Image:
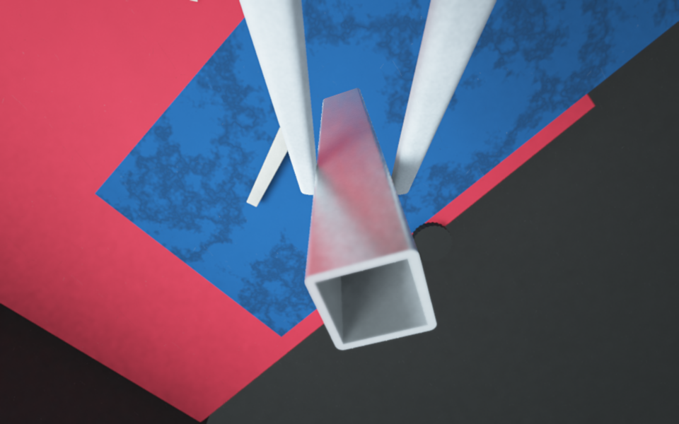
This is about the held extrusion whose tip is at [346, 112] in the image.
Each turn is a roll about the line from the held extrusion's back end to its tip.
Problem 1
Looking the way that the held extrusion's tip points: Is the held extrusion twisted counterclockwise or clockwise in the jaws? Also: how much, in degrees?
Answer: Counterclockwise, 18°

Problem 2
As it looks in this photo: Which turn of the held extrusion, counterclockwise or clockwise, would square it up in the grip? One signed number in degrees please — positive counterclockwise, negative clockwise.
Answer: -18
